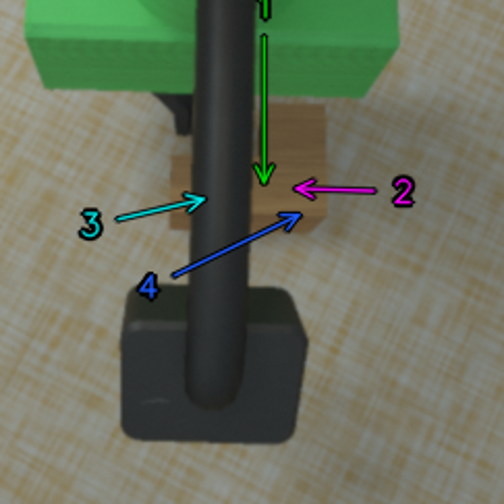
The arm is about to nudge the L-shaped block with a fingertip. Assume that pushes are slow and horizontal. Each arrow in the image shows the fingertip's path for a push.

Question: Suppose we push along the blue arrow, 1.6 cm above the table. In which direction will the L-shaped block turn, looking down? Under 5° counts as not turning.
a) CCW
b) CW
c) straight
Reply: a
